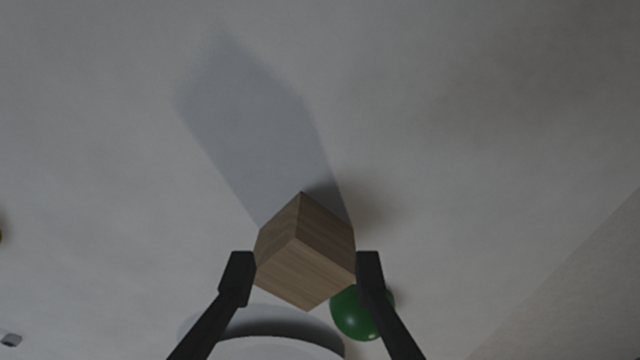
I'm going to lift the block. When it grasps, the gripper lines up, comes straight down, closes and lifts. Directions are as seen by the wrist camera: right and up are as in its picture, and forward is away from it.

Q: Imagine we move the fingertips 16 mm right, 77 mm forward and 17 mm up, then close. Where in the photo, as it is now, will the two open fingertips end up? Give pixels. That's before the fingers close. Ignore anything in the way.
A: (301, 206) and (362, 206)

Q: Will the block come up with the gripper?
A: No.
